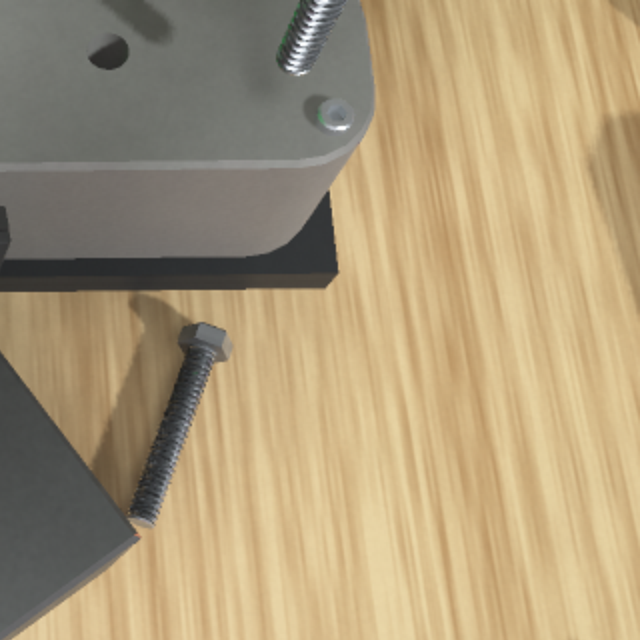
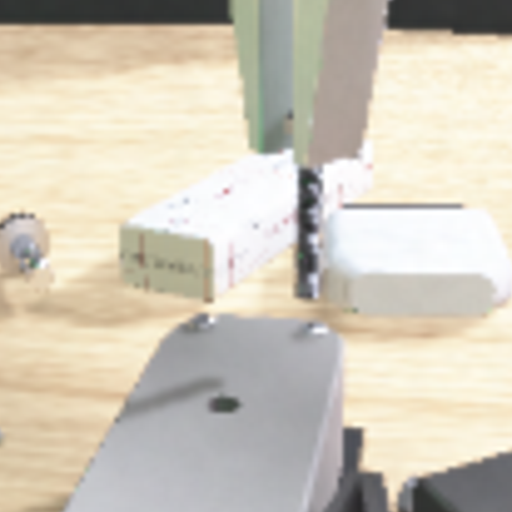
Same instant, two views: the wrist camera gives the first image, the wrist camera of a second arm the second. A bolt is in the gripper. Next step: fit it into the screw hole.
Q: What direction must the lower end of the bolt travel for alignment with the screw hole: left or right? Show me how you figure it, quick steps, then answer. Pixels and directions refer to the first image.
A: Tip at (294, 59), screw hole at (107, 51)
Gap along the axis ≈ 9.5 mm
Pushed straight in, it lands at (265, 121)
Its miss has a component of 171.3 px right
Scale that way ≈ 8.95 px/mm
Offset = 171.3 / 8.95 = 19.1 mm
Final answer: Left
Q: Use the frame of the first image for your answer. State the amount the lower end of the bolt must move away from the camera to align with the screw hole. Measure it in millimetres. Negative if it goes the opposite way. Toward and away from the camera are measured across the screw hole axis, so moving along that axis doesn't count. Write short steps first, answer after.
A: The first image: tip at (294, 59), screw hole at (107, 51)
The second image: tip at (307, 295), screw hole at (222, 404)
Let g be the gap along the axis, d the offset away from the first image's camera, and s the offset to the right in the first image
s ≈ 19.1 mm
In the first image it looks 1.6 mm out along the axis: 0.65 g + 0.75 d - 0.11 s = 1.6
In the second image it looks 12.7 mm across the axis (right is positive): -0.86 d + 0.51 s = 12.7
Solving: g = 9.7 mm, d = -3.4 mm
Final answer: 3.4
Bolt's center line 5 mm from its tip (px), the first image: (312, 21)
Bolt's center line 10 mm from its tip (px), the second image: (308, 231)
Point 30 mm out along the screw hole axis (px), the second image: (218, 195)
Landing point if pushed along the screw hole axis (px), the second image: (307, 354)
